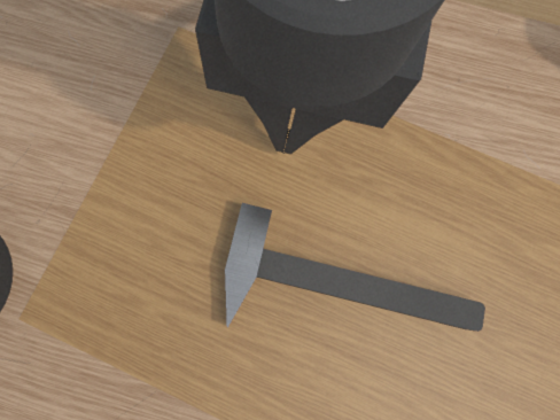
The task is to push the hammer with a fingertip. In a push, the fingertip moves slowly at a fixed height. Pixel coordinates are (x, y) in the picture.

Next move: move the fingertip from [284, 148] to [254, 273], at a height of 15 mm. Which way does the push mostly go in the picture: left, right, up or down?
down

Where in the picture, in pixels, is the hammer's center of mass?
[258, 258]

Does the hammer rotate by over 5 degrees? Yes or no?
No
